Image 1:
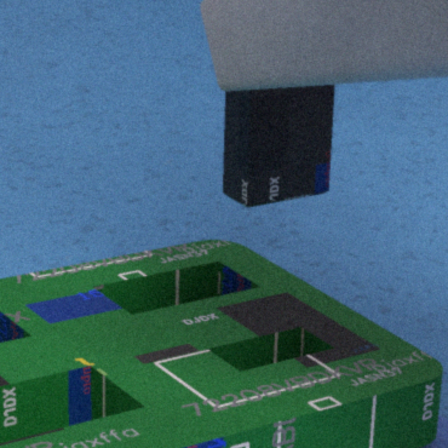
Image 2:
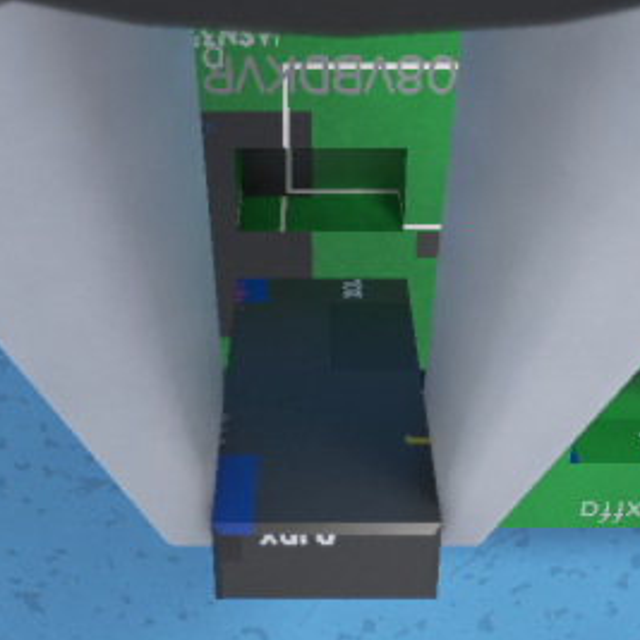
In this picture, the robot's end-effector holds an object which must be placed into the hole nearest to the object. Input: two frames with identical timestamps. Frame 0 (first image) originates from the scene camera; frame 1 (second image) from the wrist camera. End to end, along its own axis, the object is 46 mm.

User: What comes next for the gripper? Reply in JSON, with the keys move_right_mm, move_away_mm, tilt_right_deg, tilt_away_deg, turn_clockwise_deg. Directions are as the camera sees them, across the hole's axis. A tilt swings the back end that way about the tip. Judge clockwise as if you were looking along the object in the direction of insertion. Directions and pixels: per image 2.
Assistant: {"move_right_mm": 0.0, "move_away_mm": -0.9, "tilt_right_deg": 0, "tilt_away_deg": 0, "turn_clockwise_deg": 0}
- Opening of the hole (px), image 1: (271, 348)
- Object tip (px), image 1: (276, 195)
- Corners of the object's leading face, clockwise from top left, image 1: (227, 196), (303, 182), (323, 193), (247, 207)
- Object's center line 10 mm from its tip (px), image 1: (278, 144)
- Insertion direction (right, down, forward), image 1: [-0.08, 0.89, 0.44]
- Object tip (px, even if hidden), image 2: (321, 308)
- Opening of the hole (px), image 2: (320, 190)
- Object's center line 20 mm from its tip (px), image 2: (323, 401)
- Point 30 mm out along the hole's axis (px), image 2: (321, 294)
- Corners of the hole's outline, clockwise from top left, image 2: (234, 148), (407, 148), (403, 232), (237, 232)
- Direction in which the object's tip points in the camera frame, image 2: [-0.01, -0.57, 0.82]
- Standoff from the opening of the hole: 31.5 mm
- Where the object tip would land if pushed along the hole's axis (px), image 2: (320, 197)
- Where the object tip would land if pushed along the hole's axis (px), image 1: (269, 346)
